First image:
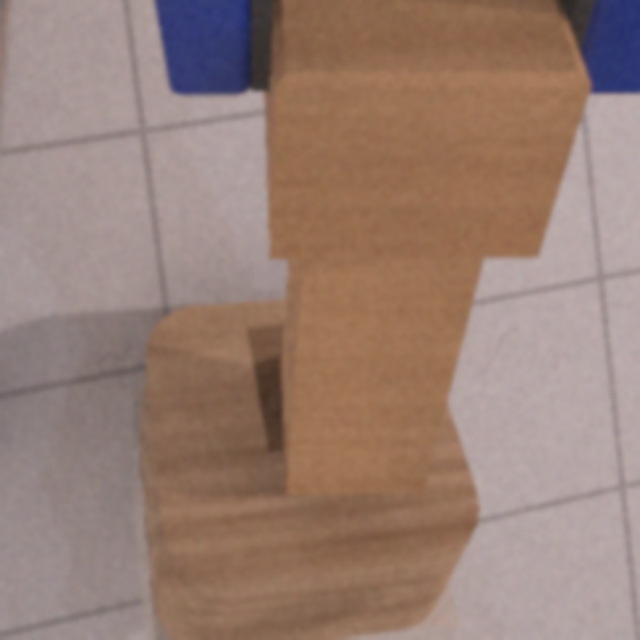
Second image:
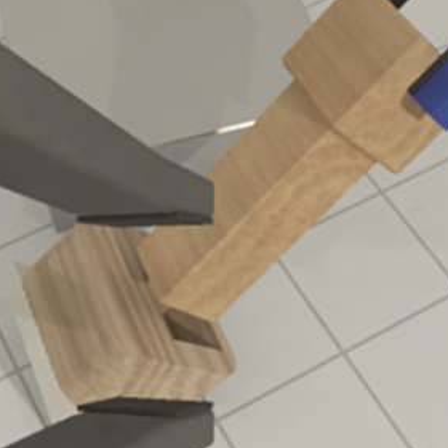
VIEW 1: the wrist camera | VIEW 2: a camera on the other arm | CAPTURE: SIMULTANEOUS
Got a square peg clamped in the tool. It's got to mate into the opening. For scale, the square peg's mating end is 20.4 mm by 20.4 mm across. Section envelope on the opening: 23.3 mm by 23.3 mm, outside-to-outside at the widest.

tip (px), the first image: [349, 428]
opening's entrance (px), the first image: [323, 380]
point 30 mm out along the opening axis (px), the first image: [353, 271]
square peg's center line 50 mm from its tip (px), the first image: [378, 227]
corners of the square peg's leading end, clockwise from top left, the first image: [281, 369], [406, 368], [424, 493], [286, 494]
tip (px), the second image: [174, 285]
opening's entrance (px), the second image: [183, 312]
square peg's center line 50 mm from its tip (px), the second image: [304, 153]
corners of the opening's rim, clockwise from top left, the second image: [143, 271], [193, 287], [223, 351], [172, 339]
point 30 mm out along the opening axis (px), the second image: [261, 249]
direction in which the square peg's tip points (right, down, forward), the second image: [-0.67, 0.66, 0.34]
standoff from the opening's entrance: 8 mm
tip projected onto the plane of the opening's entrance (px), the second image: [153, 303]
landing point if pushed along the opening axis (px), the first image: [341, 455]
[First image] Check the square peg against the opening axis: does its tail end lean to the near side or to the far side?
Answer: near side
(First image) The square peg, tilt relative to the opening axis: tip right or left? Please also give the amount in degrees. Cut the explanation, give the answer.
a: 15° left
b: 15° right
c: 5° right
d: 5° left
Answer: c
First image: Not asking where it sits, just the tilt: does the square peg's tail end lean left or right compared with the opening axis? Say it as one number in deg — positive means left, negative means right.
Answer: +5
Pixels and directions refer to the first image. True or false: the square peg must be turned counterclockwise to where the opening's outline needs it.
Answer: True
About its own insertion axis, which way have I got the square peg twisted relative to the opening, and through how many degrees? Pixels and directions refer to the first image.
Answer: Clockwise, through 8 degrees.
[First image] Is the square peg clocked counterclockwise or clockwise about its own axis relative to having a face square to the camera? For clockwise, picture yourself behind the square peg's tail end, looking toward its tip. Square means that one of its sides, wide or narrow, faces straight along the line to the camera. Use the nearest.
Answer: counterclockwise
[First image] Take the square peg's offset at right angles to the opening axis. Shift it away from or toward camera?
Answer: Away
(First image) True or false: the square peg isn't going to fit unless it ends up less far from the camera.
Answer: False
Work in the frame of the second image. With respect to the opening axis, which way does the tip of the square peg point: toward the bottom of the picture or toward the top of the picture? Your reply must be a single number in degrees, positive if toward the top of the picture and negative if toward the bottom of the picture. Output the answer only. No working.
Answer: -5
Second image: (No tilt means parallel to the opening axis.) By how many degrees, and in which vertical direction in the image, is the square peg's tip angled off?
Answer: 5° down
